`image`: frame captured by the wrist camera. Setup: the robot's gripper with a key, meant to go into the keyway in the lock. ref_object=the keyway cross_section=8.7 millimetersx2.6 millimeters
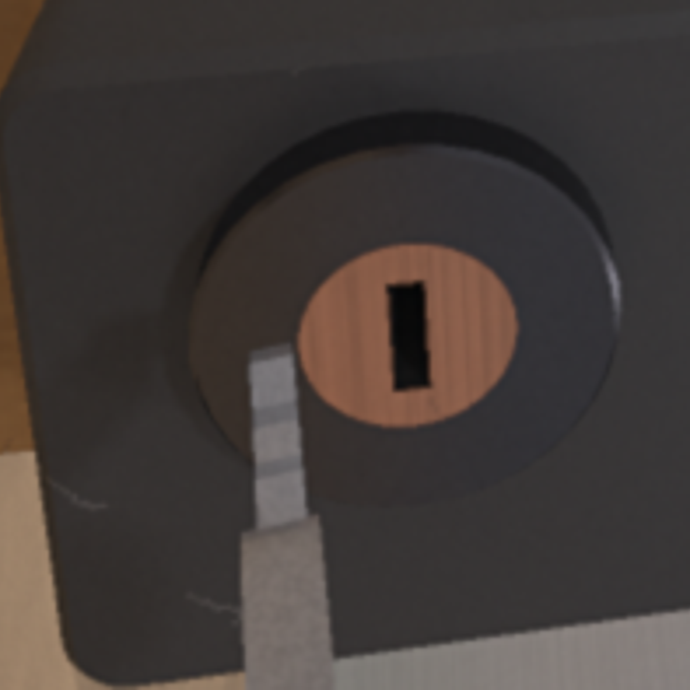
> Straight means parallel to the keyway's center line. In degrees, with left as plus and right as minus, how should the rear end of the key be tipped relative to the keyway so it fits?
+7.9°
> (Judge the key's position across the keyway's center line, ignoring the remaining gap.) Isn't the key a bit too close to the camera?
Yes
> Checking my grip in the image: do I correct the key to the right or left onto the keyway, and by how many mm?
Right, 8 mm
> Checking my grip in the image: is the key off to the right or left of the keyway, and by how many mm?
Left, 8 mm
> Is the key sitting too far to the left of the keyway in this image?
Yes
